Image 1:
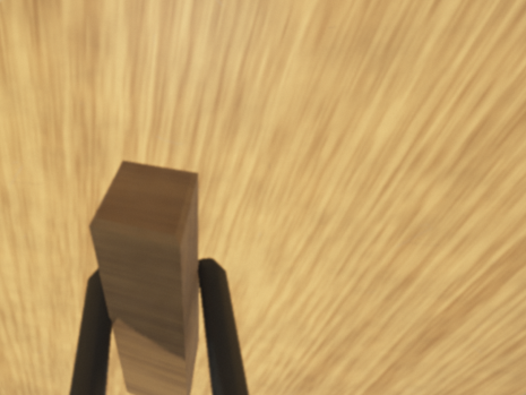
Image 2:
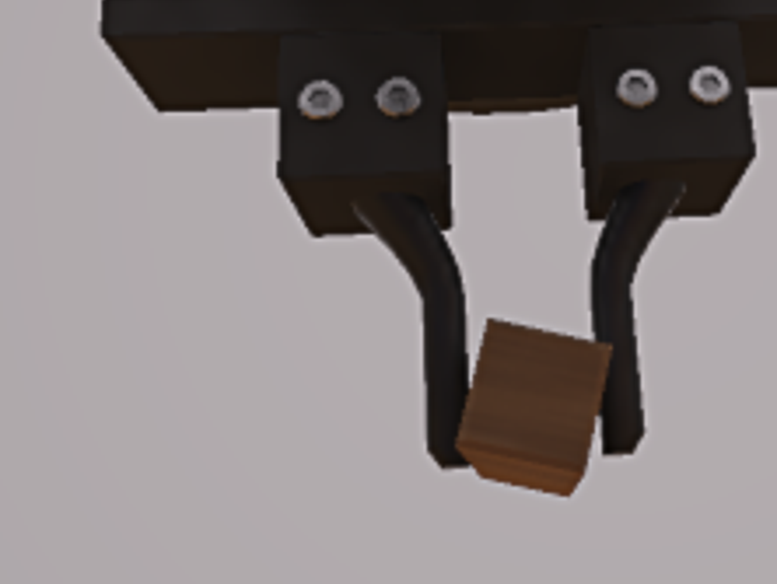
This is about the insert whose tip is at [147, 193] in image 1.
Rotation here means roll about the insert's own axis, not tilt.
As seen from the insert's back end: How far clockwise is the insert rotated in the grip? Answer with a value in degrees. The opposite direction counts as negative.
-17
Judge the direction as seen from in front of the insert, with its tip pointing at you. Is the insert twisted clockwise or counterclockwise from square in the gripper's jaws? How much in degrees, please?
clockwise, 17°
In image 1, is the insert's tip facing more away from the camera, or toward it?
toward
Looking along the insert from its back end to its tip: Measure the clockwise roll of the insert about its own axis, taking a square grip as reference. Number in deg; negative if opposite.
-17
